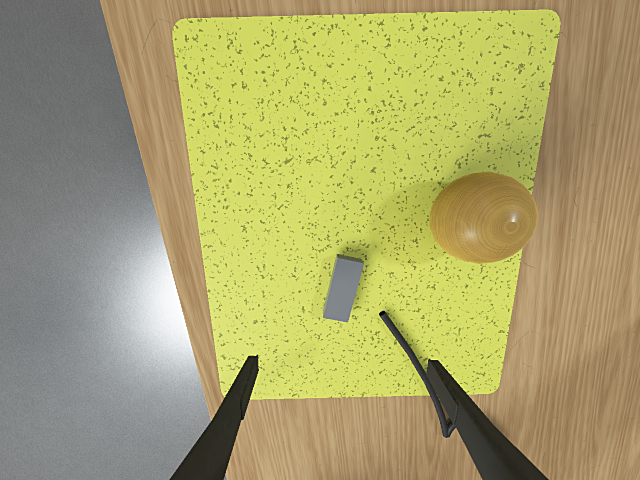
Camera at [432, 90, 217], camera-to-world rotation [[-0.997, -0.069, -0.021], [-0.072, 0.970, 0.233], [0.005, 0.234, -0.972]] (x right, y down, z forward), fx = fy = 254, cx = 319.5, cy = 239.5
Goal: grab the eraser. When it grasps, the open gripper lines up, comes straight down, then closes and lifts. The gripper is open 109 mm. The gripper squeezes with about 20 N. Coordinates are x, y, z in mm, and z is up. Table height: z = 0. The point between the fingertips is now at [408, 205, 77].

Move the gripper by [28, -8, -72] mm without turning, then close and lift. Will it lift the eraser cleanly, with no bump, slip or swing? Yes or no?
Yes
